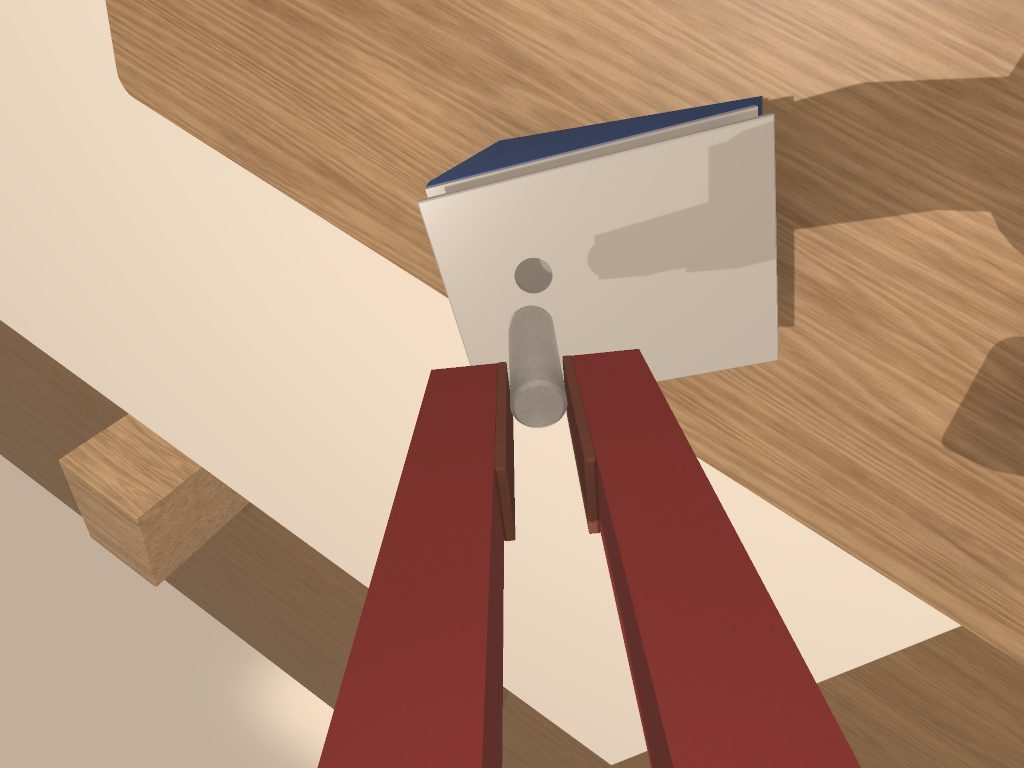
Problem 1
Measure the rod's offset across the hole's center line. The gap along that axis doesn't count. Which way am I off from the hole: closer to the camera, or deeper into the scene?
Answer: Closer to the camera.

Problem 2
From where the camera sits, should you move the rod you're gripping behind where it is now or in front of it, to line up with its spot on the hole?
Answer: Behind

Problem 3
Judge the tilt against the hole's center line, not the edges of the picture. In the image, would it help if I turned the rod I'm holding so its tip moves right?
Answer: Yes

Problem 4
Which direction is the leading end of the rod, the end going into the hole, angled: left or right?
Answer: left

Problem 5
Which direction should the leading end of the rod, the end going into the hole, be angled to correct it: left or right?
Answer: right
